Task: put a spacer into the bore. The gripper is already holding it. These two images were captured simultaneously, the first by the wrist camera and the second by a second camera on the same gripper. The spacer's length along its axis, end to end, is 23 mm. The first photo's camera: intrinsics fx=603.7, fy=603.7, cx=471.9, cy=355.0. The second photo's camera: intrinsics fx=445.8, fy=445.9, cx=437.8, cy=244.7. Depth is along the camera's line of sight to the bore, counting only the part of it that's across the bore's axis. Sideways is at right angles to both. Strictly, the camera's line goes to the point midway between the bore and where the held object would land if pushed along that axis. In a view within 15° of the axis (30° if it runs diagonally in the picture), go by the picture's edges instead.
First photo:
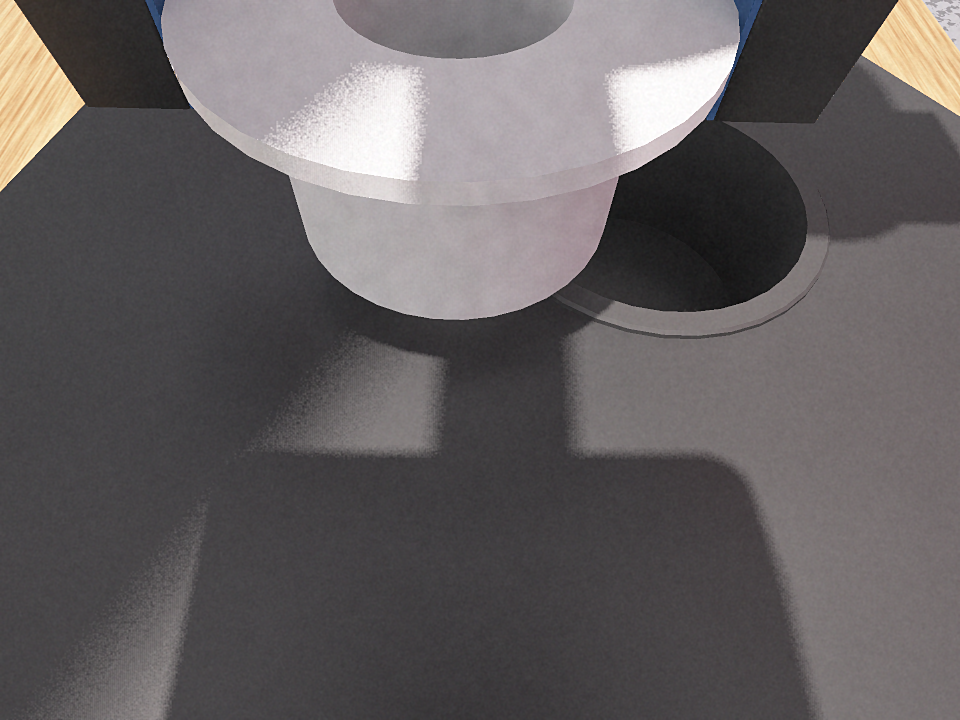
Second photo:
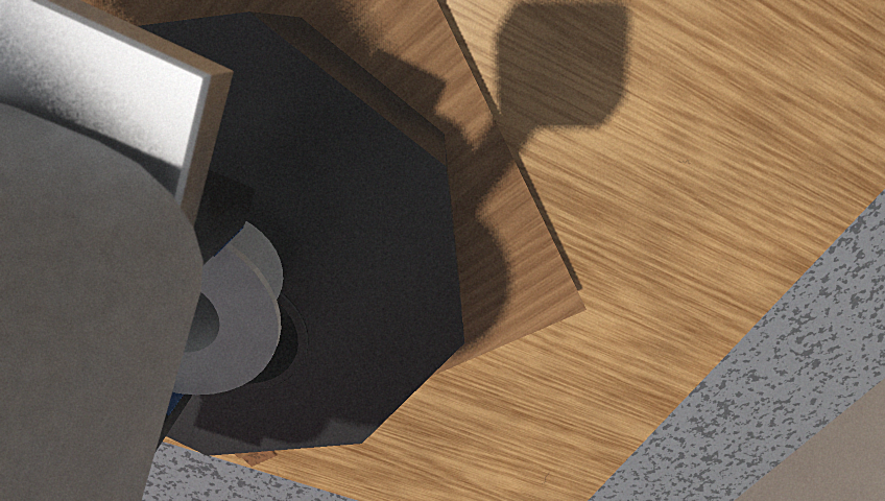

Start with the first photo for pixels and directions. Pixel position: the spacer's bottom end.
x=455, y=198
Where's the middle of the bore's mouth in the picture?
x=654, y=192
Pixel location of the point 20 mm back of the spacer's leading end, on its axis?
x=454, y=26
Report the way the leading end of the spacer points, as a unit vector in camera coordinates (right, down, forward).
[-0.02, 0.54, 0.84]
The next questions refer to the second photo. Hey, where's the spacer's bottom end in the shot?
x=219, y=268
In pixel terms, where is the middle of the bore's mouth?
x=235, y=335
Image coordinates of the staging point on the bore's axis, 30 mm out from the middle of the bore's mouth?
x=186, y=408
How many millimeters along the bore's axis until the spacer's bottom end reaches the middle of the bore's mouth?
6.1 mm
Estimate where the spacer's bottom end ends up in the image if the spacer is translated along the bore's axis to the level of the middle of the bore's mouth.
x=228, y=258
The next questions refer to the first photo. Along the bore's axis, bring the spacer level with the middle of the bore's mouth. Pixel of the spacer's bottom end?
x=455, y=235
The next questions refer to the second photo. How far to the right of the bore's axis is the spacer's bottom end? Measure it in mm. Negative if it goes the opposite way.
-15.0
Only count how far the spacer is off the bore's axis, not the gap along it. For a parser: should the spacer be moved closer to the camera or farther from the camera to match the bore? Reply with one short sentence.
It should be moved farther from the camera.
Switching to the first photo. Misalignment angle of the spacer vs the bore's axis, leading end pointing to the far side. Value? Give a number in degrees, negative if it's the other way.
0
